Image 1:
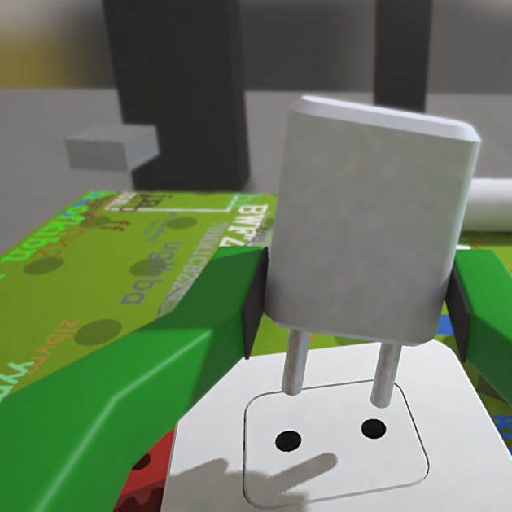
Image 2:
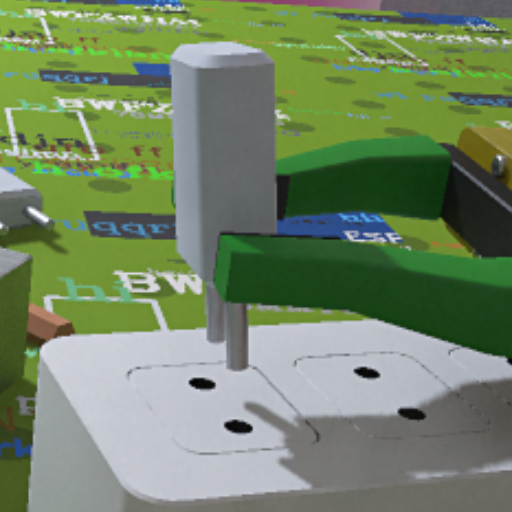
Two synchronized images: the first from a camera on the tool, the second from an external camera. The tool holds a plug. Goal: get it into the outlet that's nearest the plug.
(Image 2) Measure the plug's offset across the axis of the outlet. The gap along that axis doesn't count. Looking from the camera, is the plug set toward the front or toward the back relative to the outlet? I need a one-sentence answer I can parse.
It is set toward the back.
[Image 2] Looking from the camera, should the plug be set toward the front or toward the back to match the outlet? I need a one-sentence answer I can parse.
It should be set toward the front.
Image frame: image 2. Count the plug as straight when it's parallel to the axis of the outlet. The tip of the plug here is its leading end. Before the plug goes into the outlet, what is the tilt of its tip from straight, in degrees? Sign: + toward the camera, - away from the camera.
+7°
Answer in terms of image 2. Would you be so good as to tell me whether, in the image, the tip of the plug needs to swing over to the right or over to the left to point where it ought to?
It needs to swing 9° over to the left.
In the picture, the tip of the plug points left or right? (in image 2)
right
